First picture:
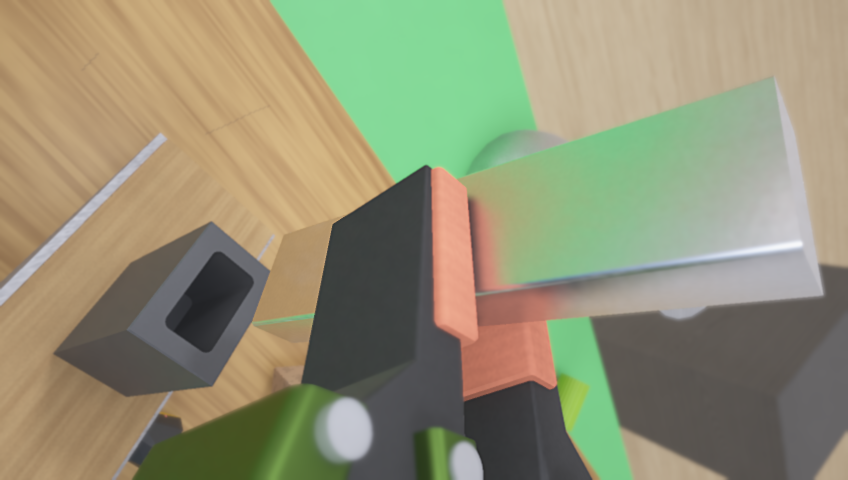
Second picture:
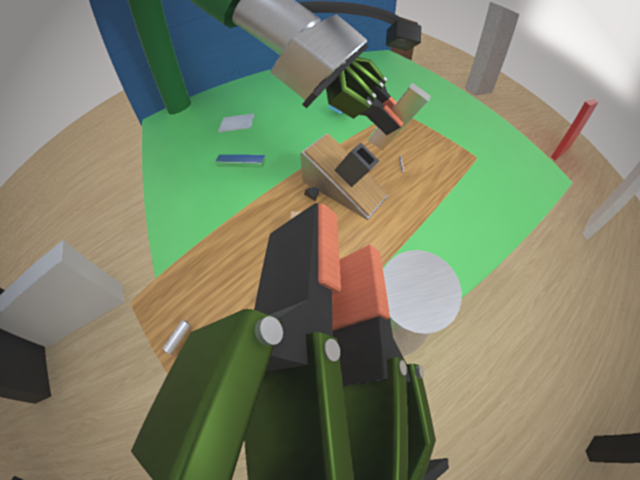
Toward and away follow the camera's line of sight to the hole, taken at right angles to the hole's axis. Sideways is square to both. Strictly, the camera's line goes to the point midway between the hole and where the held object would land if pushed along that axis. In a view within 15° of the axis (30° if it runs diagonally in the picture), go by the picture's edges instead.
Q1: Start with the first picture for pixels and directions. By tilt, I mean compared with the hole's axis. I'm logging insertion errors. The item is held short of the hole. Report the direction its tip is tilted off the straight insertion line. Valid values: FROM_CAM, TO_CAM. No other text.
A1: FROM_CAM

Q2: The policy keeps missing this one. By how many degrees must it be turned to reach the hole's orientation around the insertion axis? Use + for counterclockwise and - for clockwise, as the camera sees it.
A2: -13°

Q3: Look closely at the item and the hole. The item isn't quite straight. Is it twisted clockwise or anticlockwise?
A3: anticlockwise

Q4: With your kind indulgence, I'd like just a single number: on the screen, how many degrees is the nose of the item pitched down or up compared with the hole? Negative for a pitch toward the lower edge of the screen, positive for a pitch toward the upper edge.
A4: +3°

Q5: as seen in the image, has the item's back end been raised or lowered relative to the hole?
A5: it's been lowered.

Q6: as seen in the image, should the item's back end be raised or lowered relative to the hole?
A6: it should be raised.

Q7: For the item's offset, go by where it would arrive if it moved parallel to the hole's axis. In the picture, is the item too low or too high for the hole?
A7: It's too low in the picture.
